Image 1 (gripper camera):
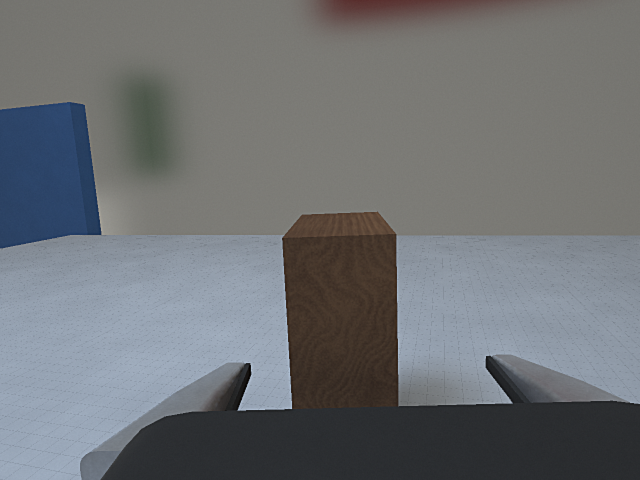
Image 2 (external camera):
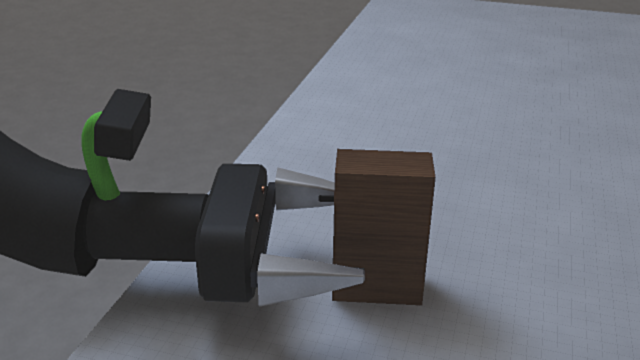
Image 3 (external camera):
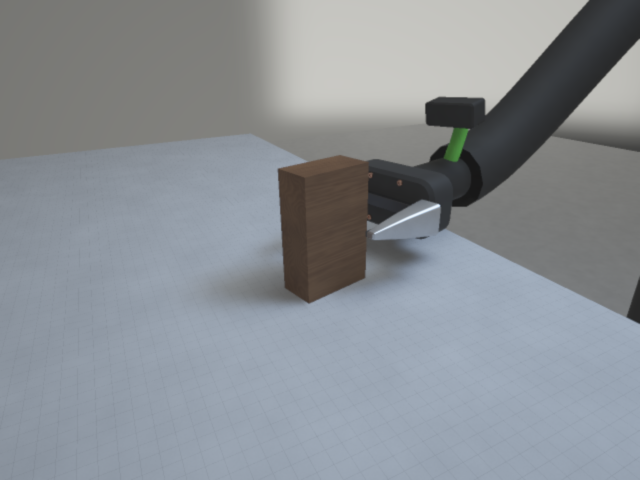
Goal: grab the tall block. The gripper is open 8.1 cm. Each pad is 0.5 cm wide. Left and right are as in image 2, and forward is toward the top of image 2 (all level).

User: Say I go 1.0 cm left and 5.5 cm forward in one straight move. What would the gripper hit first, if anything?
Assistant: The tall block
